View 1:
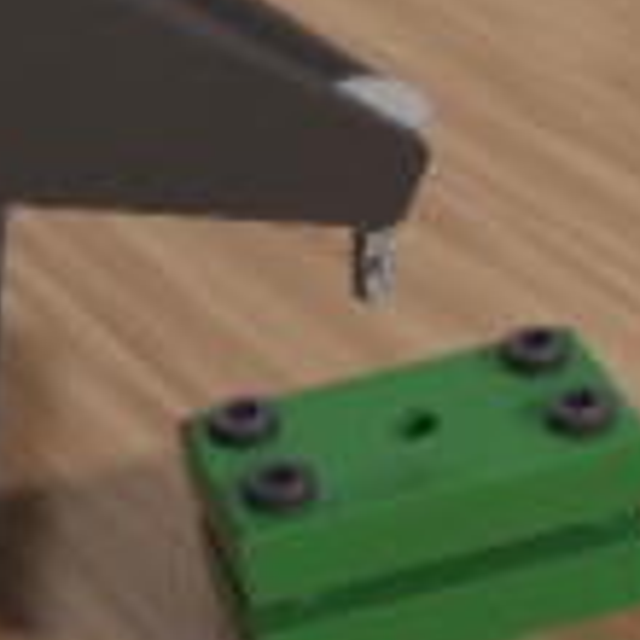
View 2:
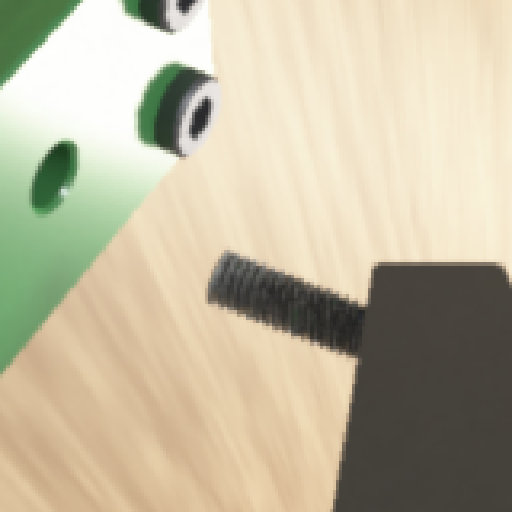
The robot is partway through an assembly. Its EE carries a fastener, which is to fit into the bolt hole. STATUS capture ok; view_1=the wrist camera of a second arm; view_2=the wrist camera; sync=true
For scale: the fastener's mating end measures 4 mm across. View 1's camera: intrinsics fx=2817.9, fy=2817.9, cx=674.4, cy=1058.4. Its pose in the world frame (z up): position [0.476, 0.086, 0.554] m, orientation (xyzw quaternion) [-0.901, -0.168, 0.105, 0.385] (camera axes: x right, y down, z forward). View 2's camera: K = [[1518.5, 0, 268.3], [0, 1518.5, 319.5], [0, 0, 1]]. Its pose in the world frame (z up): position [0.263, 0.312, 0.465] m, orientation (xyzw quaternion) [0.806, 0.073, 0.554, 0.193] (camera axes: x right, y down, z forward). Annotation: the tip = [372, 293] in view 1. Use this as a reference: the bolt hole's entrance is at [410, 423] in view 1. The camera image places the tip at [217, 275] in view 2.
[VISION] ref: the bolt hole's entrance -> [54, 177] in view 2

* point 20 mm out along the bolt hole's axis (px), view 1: [383, 228]
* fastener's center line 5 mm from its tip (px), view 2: [288, 303]
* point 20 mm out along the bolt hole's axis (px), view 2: [311, 291]
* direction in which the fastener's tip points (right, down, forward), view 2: [-0.92, -0.37, 0.16]
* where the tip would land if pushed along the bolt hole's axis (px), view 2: [39, 195]
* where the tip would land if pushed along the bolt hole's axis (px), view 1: [391, 428]

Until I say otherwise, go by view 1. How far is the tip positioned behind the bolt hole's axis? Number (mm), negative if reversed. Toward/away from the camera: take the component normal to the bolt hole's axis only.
0

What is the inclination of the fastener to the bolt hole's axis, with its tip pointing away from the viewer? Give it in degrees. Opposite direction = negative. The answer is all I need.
4.5

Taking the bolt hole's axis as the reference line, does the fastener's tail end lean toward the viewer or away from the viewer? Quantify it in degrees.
4.5 degrees toward

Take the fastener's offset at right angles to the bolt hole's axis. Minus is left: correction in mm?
2 mm

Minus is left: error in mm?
-2 mm
